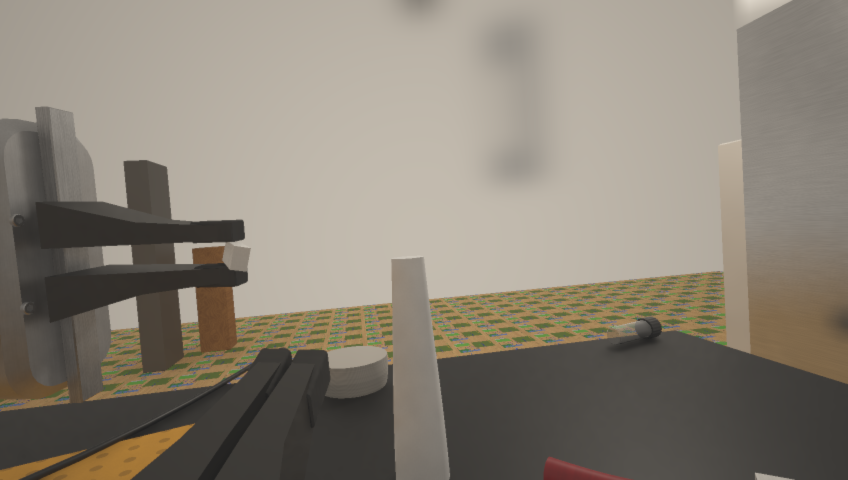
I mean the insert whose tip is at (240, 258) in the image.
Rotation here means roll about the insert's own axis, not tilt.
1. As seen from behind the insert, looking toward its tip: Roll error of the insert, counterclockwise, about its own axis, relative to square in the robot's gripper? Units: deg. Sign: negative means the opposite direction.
14
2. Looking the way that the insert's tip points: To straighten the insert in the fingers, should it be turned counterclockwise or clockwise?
clockwise
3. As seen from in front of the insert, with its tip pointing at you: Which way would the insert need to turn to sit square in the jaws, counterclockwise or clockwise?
counterclockwise
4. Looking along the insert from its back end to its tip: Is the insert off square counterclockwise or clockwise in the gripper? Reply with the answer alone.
counterclockwise
